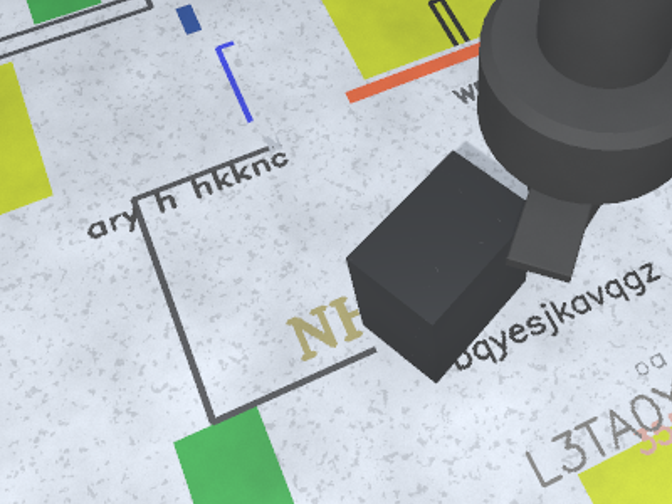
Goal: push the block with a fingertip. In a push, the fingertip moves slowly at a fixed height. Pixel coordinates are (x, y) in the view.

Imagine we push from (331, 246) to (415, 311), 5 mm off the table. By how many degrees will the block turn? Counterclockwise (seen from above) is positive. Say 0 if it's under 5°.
23

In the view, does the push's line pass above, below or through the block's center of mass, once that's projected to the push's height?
Below it

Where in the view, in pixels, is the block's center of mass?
(444, 270)
